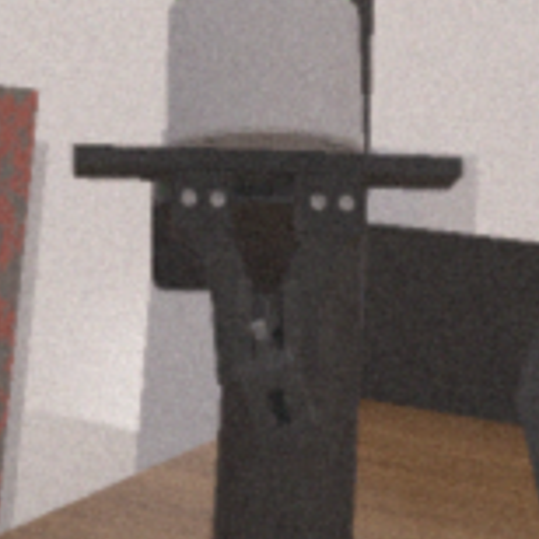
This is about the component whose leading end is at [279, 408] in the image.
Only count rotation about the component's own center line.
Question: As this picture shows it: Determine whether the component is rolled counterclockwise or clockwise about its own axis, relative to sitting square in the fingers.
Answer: counterclockwise
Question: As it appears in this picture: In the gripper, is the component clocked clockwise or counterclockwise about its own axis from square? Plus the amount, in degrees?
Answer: counterclockwise, 22°
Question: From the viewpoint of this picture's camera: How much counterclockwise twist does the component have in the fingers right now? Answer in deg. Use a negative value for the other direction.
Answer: 22
